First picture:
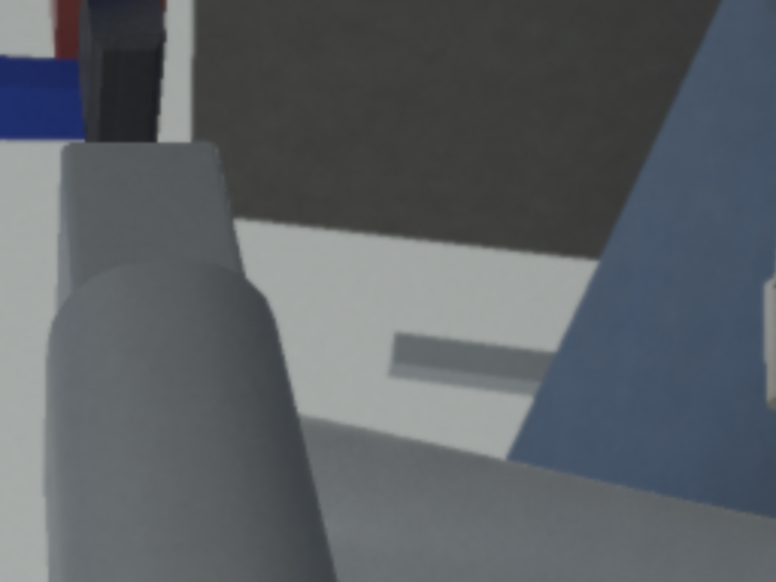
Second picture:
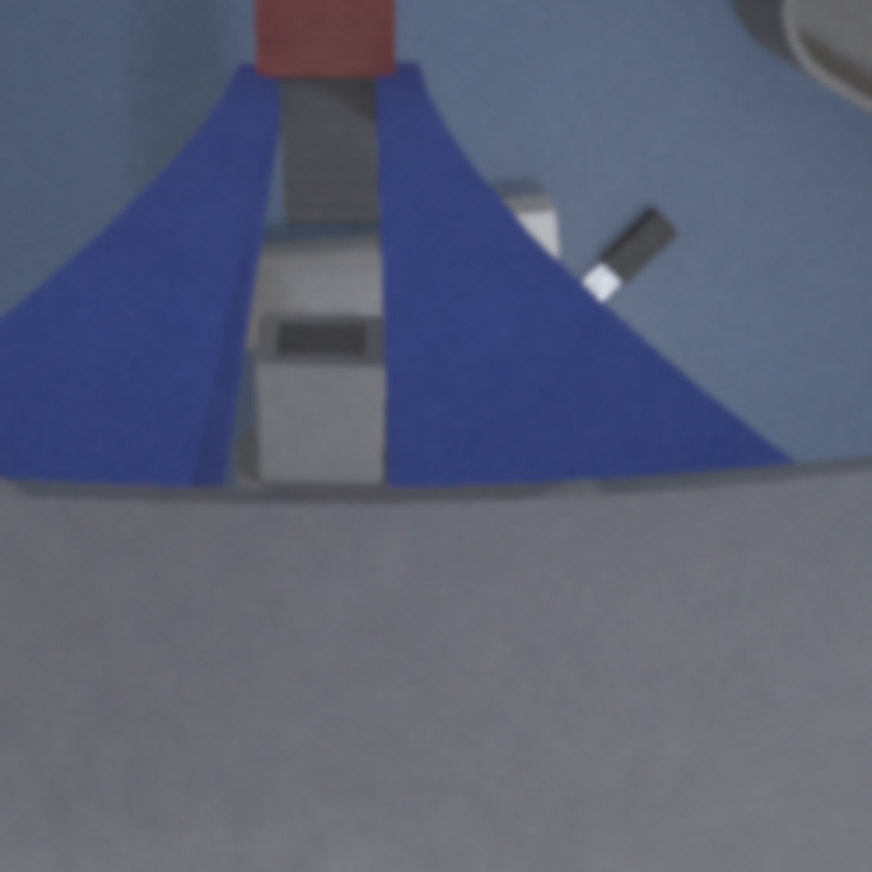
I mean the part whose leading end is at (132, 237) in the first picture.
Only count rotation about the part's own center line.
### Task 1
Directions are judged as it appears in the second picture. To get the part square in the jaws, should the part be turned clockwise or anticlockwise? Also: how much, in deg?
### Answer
0 degrees
